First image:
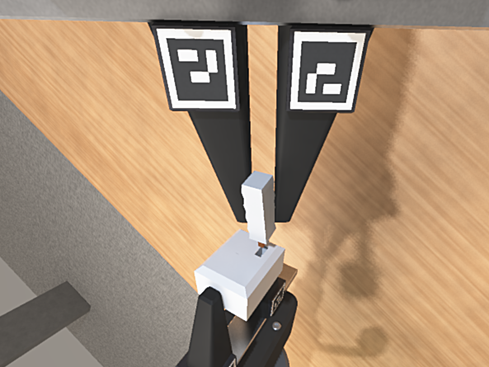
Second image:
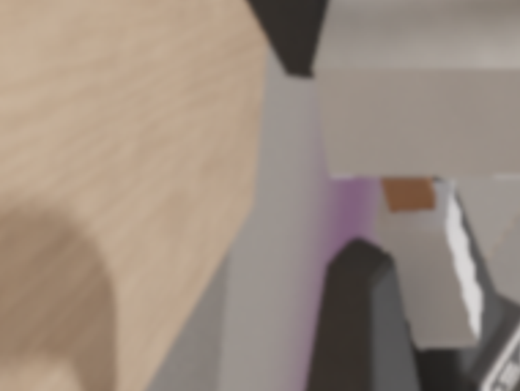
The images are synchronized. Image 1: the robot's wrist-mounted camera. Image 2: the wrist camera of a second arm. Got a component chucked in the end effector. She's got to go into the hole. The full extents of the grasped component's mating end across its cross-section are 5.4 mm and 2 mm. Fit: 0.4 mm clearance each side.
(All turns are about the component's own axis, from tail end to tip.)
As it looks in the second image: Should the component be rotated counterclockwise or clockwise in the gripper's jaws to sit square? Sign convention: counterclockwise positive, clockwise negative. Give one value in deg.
-27
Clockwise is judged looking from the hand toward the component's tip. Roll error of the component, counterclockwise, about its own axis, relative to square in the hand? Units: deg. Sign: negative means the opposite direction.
-27
